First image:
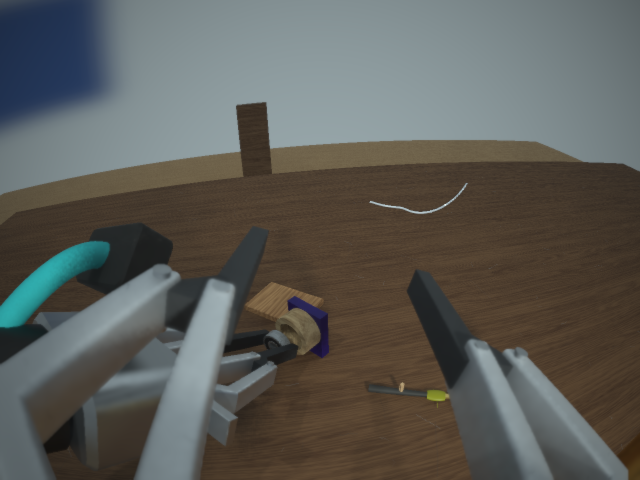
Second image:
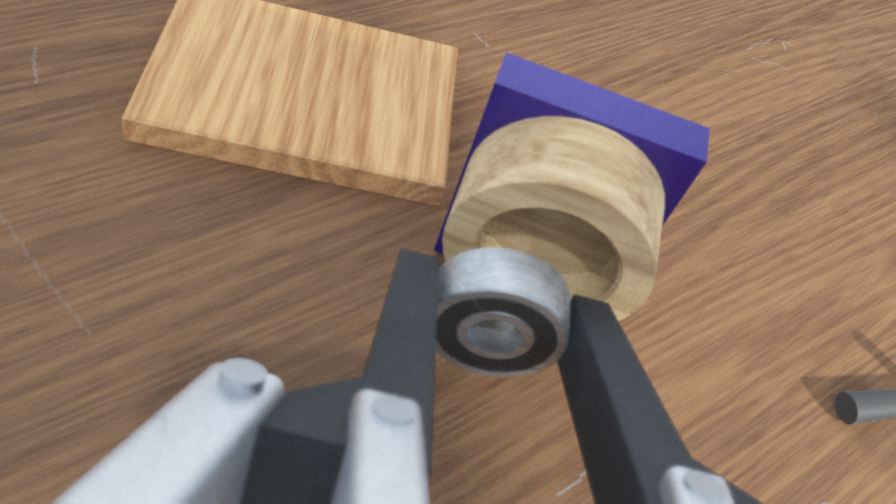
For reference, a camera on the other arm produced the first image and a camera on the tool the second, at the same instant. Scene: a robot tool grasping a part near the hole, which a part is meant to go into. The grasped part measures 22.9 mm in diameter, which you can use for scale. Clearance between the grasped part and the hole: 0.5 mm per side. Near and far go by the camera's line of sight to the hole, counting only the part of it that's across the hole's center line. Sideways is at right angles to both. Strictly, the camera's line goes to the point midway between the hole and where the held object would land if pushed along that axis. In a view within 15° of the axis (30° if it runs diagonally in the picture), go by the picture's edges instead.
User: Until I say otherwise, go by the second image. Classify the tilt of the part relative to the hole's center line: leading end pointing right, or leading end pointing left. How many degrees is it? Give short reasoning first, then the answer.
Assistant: Leading end at x=500, y=295
10 mm back along its center line: x=494, y=344
If it were straight, that would be at x=486, y=343
The difference has a component of 8.3 px right
At about 6.41 px/mm, that's 8.3 / 6.41 = 1.3 mm
Its tail end leans asin(1.3 / 10) = 7° that way, so its leading end points left
Answer: left, 7 degrees

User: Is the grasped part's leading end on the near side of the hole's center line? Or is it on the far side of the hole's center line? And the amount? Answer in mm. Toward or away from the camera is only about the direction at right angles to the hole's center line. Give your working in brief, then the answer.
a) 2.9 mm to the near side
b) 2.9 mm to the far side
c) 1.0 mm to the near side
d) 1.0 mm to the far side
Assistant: The second image: leading end at x=500, y=295, hole at x=545, y=263
The first image: leading end at x=280, y=341, hole at x=290, y=336
Let g be the gap along the axis, d the offset away from the second image's camera, and s the offset to the right in the second image
s ≈ -5.9 mm
In the second image it looks 7.0 mm out along the axis: 0.75 g + 0.66 d + 0.02 s = 7.0
In the first image it looks -1.9 mm across the axis (down is positive): 0.73 d + 0.68 s = -1.9
Solving: g = 6.9 mm, d = 2.9 mm
Answer: b

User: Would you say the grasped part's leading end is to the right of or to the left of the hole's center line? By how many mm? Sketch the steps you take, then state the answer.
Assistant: Leading end at x=500, y=295, hole at x=545, y=263
Gap along the axis ≈ 6.9 mm
Pushed straight in, it lands at x=508, y=264
Its miss has a component of 35.4 px left
Scale that way ≈ 5.97 px/mm
Offset = 35.4 / 5.97 = 5.9 mm
Answer: left, 5.9 mm
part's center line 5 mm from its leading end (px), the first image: x=276, y=344
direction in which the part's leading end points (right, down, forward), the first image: [0.56, -0.38, 0.73]
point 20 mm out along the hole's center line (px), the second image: x=522, y=359
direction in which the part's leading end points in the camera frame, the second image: [0.13, -0.73, 0.67]
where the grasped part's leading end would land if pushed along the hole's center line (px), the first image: x=286, y=337

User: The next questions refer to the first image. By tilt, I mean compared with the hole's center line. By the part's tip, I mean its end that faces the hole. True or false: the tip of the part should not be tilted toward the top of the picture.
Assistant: True
